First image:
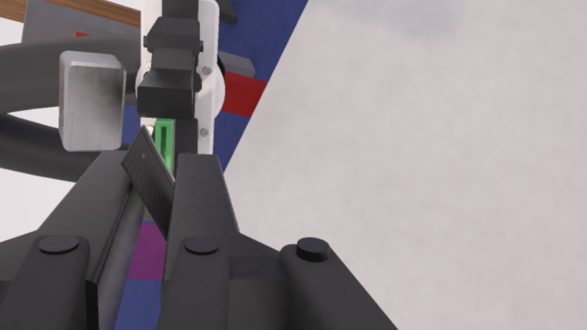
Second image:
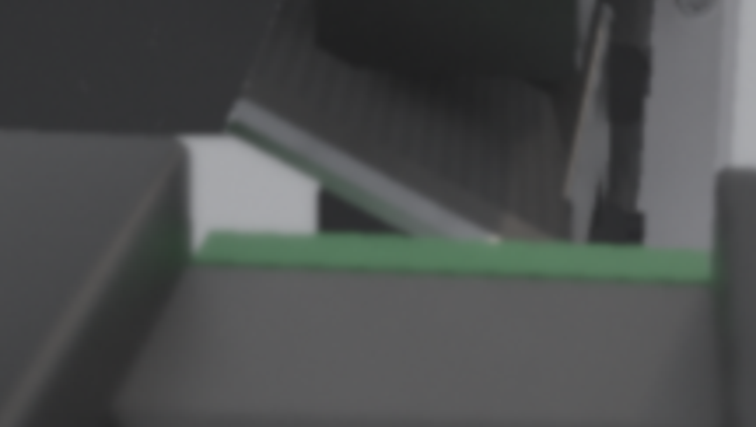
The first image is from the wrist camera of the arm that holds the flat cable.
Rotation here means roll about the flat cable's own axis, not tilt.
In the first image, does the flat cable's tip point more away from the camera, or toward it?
away
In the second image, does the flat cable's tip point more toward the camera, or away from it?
toward
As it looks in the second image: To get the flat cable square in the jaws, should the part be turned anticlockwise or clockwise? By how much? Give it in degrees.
anticlockwise, 29.0°
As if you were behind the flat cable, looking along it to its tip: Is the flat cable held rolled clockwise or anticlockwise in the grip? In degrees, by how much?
anticlockwise, 29.0°
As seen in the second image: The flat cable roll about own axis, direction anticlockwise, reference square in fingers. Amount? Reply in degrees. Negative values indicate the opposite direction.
-29.0
